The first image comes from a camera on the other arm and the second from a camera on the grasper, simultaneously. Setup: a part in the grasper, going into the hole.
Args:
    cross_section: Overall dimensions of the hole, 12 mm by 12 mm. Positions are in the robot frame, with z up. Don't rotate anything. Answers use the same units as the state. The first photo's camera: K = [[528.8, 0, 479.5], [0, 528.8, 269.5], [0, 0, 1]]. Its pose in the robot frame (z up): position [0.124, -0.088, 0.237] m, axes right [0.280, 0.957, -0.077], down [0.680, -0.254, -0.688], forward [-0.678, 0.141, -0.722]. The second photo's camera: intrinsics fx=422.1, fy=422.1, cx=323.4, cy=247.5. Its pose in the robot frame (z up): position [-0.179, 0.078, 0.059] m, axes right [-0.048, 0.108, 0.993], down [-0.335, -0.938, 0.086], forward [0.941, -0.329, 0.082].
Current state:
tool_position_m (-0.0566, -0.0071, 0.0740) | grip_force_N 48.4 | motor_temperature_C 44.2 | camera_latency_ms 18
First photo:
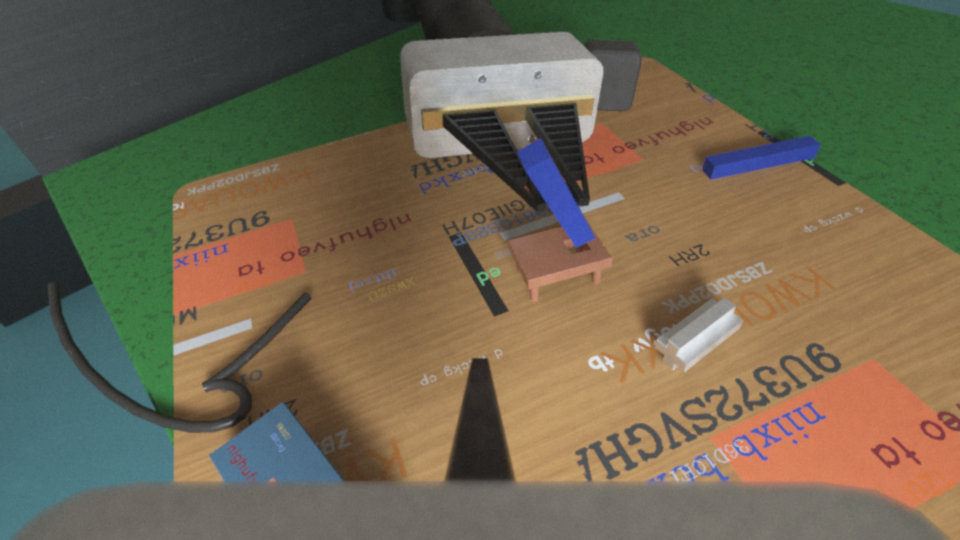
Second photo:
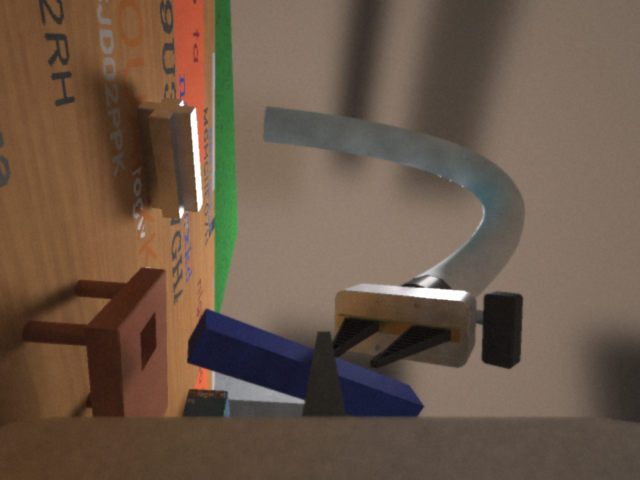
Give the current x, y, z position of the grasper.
(-0.0566, -0.0071, 0.0740)
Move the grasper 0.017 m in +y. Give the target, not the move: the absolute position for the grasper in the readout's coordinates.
(-0.0566, 0.0099, 0.0740)
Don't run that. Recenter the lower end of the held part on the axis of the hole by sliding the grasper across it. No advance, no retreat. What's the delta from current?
(-0.0043, -0.0002, 0.0000)
